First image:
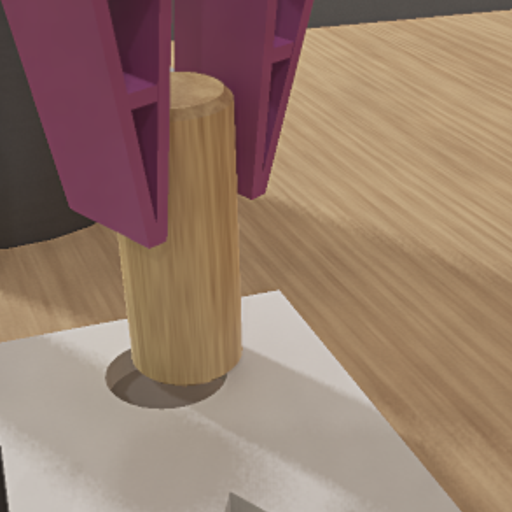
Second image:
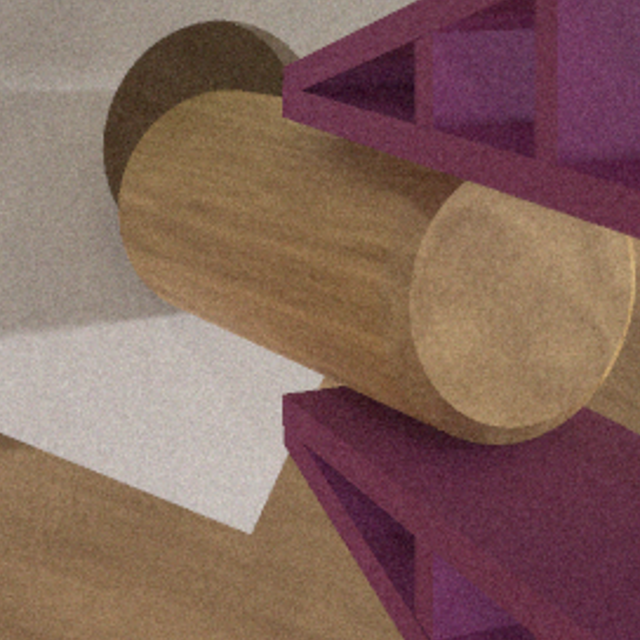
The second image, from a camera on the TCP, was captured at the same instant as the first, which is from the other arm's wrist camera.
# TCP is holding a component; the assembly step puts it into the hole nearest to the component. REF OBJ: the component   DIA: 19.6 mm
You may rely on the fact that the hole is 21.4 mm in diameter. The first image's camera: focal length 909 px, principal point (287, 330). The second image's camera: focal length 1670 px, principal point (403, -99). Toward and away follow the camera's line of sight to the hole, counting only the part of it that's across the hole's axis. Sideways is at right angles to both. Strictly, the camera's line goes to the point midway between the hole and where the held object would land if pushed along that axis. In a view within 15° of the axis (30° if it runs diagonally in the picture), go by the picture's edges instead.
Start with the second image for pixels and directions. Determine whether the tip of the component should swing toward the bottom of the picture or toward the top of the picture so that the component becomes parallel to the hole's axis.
Up
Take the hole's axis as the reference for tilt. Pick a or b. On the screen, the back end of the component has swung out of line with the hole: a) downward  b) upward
b
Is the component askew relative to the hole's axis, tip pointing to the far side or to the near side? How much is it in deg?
1° to the far side
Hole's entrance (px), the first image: (166, 372)
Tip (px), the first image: (188, 357)
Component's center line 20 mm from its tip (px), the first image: (180, 259)
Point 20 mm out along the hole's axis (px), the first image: (160, 271)
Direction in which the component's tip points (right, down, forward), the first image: [0.00, 0.83, 0.55]
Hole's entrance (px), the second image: (217, 140)
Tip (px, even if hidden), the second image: (218, 200)
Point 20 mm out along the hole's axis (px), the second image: (319, 171)
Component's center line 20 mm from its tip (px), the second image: (319, 230)
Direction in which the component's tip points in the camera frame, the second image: [-0.49, 0.04, 0.87]
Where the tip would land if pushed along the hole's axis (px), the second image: (216, 199)
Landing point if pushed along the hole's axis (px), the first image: (188, 359)
